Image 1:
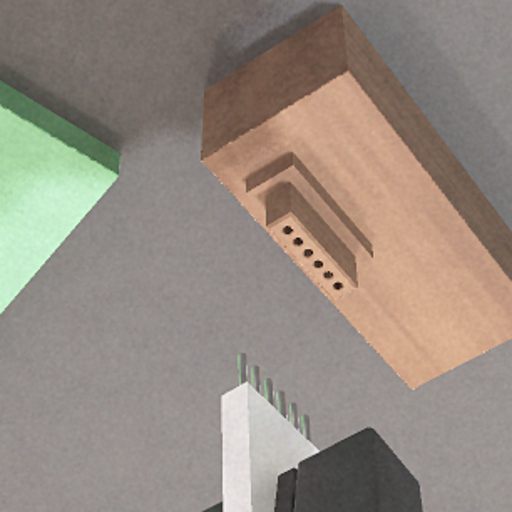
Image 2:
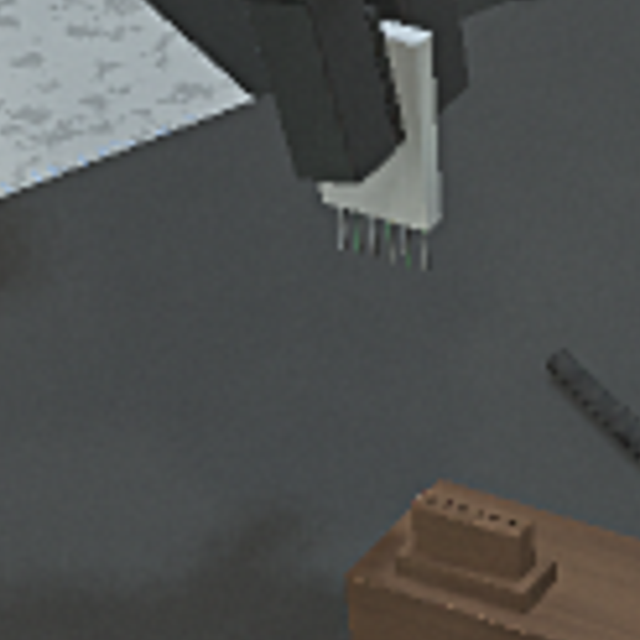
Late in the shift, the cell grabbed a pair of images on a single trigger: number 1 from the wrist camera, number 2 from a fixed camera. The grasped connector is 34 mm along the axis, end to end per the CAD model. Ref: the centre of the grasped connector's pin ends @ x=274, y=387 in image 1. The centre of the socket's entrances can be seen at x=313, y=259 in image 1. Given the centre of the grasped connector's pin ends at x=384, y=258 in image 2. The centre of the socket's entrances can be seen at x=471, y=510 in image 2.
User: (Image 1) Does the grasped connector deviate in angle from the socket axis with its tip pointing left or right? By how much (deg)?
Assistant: 1.5° left
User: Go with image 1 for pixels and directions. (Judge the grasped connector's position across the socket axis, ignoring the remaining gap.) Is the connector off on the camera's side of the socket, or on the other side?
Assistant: the camera's side
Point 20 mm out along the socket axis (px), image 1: x=318, y=352
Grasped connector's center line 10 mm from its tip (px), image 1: x=278, y=447
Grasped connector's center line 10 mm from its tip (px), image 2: x=380, y=190
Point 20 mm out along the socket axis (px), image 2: x=462, y=386
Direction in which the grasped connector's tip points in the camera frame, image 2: [0.03, 0.72, 0.69]
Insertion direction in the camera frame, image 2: [0.04, 0.70, 0.71]
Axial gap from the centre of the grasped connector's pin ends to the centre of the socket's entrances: 3.63 cm
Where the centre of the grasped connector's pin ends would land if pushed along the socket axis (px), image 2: x=404, y=487
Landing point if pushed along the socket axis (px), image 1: x=270, y=206
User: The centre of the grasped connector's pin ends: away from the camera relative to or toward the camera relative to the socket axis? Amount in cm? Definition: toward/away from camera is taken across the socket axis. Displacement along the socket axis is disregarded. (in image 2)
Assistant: 0.68 cm away
